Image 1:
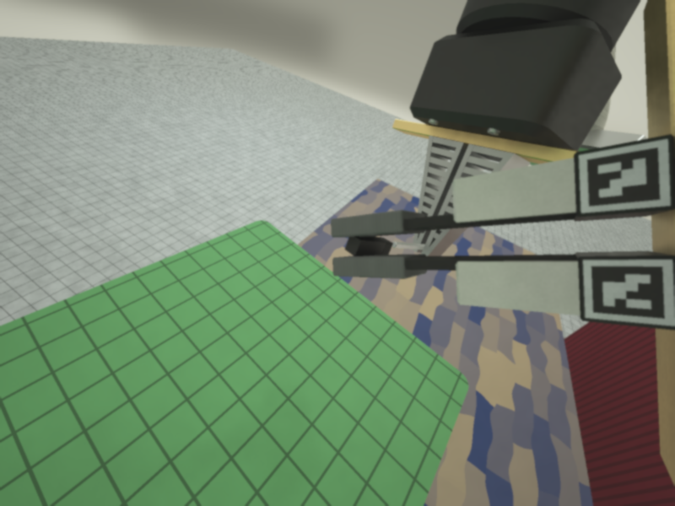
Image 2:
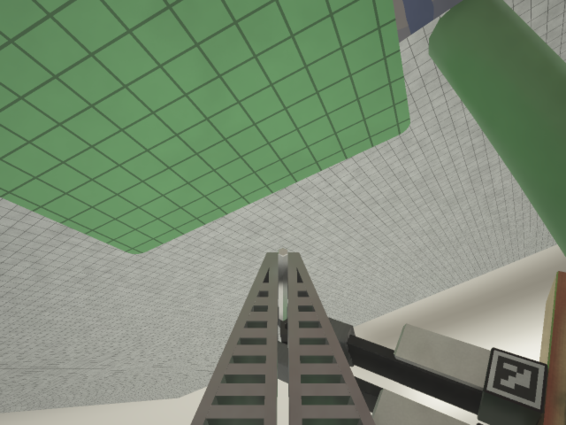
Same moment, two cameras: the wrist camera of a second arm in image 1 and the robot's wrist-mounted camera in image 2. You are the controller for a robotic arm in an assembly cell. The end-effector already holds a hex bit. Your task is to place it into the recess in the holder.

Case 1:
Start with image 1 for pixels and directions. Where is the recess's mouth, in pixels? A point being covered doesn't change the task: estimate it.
(384, 247)

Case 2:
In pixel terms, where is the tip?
(393, 244)

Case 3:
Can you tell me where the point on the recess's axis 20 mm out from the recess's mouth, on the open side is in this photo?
(406, 248)

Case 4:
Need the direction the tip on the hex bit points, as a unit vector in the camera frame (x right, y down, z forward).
[-0.81, -0.05, -0.58]

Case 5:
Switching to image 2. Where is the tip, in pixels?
(283, 316)

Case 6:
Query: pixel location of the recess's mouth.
(289, 325)

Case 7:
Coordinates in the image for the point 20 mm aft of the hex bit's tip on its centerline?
(283, 289)

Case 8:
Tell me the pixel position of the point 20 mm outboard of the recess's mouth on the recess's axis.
(284, 298)

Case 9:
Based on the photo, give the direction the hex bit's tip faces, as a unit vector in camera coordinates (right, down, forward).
[0.00, 0.70, 0.71]

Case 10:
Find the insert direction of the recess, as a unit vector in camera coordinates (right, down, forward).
[0.10, 0.73, 0.68]

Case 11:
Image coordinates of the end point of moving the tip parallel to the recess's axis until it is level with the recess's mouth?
(285, 328)

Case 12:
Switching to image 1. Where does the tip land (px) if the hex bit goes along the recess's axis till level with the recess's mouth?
(383, 243)

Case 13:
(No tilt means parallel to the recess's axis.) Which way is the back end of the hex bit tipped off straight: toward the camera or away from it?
The back end is tipped toward the camera.

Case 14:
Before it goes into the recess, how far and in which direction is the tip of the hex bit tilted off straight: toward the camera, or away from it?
6° away from the camera

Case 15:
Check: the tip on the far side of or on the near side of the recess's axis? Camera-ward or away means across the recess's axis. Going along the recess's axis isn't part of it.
far side

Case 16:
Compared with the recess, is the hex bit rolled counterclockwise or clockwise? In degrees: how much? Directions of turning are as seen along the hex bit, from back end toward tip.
Unclear from this view: somewhere between 23 degrees clockwise and 6 degrees counterclockwise. I'd look again from closer, or from another side.

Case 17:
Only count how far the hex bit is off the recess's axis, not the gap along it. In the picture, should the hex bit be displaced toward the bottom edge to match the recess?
Yes

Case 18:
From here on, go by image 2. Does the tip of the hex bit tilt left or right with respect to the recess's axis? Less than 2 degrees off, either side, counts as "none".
left

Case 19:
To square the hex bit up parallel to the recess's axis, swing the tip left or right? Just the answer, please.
right

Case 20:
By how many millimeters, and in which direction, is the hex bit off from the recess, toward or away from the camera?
0.9 mm toward the camera

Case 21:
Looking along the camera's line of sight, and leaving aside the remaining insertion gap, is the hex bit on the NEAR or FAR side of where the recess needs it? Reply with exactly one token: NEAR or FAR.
NEAR
